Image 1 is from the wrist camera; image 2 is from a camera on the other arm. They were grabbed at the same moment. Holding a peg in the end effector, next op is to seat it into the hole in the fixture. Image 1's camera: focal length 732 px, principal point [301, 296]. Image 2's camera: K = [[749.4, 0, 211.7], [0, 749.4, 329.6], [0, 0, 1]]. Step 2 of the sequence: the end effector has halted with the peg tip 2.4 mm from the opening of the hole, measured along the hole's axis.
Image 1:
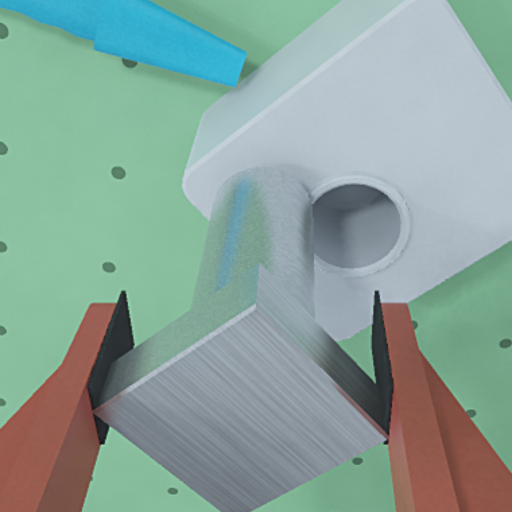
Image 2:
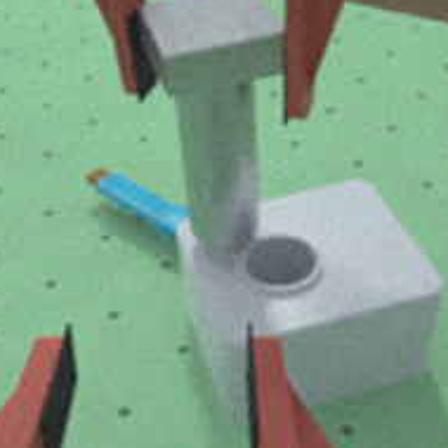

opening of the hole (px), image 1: [353, 229]
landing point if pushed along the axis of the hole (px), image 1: [263, 204]
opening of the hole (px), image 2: [279, 259]
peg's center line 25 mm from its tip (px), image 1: [257, 266]
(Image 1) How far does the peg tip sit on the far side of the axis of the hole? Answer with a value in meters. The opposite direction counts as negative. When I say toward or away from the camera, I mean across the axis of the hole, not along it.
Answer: -0.007
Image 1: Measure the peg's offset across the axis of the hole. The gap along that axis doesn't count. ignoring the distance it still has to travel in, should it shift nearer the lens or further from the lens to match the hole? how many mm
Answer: further from the lens, 7 mm
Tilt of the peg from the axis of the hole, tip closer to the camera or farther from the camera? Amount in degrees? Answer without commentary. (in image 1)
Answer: 0 degrees
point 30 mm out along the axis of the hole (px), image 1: [361, 301]
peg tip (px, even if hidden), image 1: [263, 209]
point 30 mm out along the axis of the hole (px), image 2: [279, 181]
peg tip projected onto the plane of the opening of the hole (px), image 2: [225, 233]
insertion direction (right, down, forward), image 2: [0.07, 0.68, 0.73]
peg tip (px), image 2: [225, 228]
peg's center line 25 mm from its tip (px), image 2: [220, 164]
